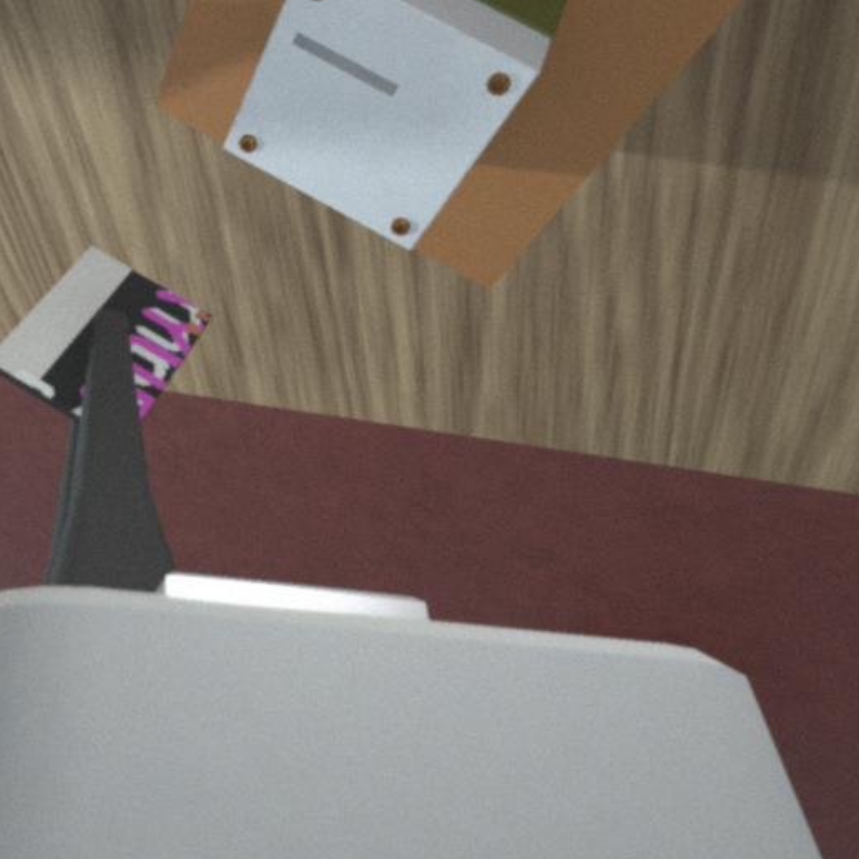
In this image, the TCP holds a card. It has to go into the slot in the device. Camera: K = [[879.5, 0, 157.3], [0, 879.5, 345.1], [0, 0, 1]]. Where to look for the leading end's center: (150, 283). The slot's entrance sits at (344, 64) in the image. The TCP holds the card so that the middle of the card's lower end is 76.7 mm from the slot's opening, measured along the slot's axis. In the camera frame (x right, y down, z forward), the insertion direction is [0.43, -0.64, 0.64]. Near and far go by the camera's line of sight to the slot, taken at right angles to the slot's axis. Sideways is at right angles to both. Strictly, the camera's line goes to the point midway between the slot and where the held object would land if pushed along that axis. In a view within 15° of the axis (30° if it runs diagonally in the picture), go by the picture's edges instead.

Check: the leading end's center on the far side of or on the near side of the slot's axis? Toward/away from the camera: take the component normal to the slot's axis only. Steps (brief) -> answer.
Leading end at (150, 283), slot at (344, 64)
Gap along the axis ≈ 76.7 mm
Pushed straight in, it lands at (296, 82)
Its miss has a component of 42.4 px to the far side
Scale that way ≈ 4.11 px/mm
Offset = 42.4 / 4.11 = 10.3 mm
Final answer: far side
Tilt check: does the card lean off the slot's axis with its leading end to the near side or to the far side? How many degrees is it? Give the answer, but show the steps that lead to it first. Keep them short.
Leading end at (150, 283)
30 mm back along its center line: (61, 395)
If it were straight, that would be at (63, 403)
The difference has a component of 4.7 px to the near side
At about 3.7 px/mm, that's 4.7 / 3.7 = 1.3 mm
Its back end leans asin(1.3 / 30) = 2° that way, so its leading end points to the far side
Final answer: far side, 2°
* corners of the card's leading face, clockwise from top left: (92, 245), (212, 315), (208, 323), (89, 253)
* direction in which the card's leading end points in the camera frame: [0.44, -0.60, 0.67]
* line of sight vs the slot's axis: 29°
